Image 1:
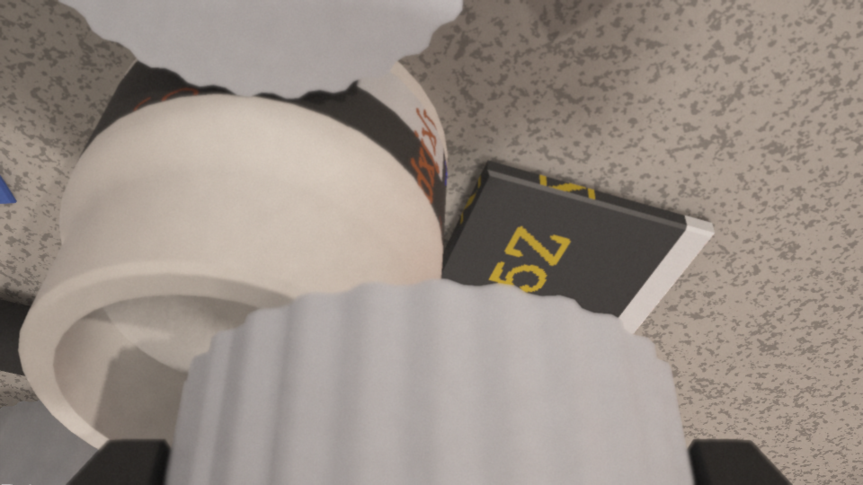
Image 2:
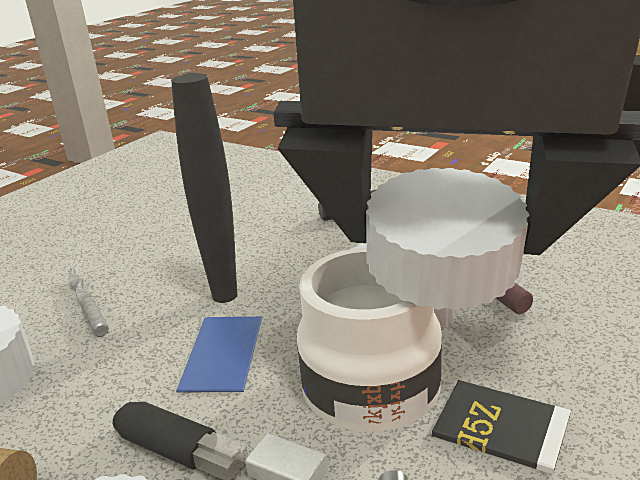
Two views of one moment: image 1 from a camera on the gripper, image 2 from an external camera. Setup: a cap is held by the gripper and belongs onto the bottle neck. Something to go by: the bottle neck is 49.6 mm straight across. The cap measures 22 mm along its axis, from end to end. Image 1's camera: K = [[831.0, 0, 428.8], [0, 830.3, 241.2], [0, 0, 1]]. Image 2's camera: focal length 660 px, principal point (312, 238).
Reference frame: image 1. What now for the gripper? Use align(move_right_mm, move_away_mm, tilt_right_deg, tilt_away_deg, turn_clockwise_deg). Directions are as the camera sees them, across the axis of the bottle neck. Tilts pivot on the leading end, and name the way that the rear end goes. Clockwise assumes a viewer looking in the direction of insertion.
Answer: align(-25.5, 12.2, -4, -8, 0)
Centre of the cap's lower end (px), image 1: (429, 412)
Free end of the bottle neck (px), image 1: (217, 399)
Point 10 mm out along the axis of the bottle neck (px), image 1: (198, 469)
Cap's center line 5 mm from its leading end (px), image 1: (429, 453)
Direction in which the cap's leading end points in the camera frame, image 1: [0.00, -0.80, 0.59]
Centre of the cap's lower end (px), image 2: (442, 258)
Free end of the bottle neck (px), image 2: (366, 278)
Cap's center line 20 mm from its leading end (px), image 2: (445, 213)
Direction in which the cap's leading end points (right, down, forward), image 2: [0.06, 0.80, 0.59]
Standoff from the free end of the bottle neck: 5.4 mm
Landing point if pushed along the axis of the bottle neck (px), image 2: (441, 271)
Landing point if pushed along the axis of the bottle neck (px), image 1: (431, 374)
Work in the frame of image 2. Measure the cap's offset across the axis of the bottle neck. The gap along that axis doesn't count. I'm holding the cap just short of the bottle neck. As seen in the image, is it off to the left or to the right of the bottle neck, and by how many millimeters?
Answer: To the right, 27.9 mm
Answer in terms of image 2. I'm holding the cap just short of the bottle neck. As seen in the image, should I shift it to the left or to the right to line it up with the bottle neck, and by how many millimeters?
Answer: To the left, 27.9 mm
